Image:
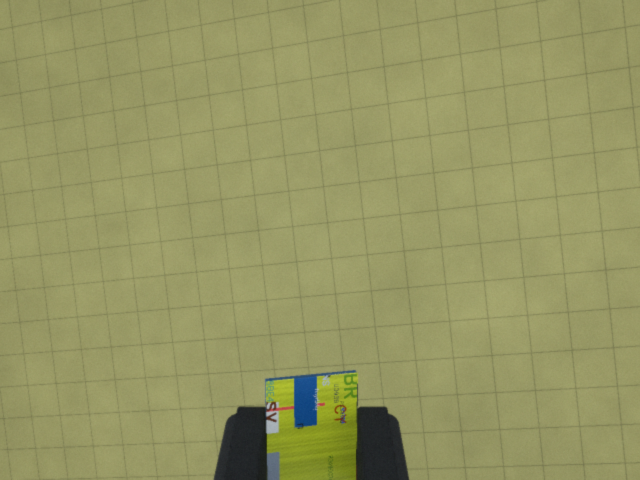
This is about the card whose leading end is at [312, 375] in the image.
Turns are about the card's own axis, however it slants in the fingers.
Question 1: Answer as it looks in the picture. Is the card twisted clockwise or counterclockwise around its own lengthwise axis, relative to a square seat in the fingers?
Counterclockwise
